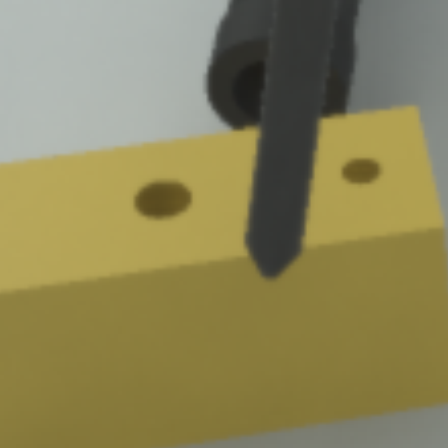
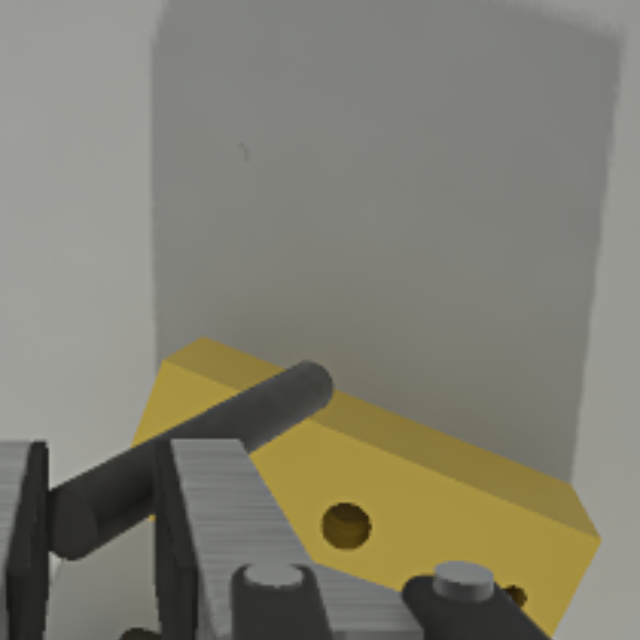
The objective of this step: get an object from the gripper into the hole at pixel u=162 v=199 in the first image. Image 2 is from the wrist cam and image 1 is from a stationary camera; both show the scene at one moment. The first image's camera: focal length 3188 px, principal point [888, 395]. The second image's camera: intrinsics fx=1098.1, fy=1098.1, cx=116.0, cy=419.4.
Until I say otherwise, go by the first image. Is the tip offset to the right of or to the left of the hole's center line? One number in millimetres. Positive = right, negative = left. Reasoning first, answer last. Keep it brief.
Tip at [269, 274], hole at [162, 199]
Gap along the axis ≈ 2.9 mm
Pushed straight in, it lands at [271, 287]
Its miss has a component of 92.6 px right
Scale that way ≈ 6.51 px/mm
Offset = 92.6 / 6.51 = 14.2 mm
Final answer: 14.2

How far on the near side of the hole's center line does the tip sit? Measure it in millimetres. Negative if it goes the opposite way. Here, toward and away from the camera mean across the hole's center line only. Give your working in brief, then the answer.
The first image: tip at [269, 274], hole at [162, 199]
The second image: tip at [320, 380], hole at [345, 526]
Let g be the gap along the axis, d the offset away from the first image's camera, and s the offset to the right in the first image
s ≈ 14.2 mm
In the first image it looks -13.9 mm out along the axis: 0.75 g + 0.67 d - 0.01 s = -13.9
In the second image it looks -24.1 mm out along the axis: 0.28 g + 0.94 d - 0.17 s = -24.1
Solving: g = 3.1 mm, d = -24.0 mm
Final answer: 24.0

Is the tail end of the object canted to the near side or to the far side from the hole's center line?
far side
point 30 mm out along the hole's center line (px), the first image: [136, 53]
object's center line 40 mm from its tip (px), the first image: [300, 46]
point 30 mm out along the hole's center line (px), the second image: [333, 579]
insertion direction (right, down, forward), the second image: [0.26, -0.18, 0.95]
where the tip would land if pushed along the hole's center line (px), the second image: [321, 377]

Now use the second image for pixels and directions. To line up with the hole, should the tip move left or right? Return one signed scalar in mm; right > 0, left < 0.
5.3

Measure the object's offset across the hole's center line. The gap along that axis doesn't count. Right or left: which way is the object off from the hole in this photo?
It's off to the left.
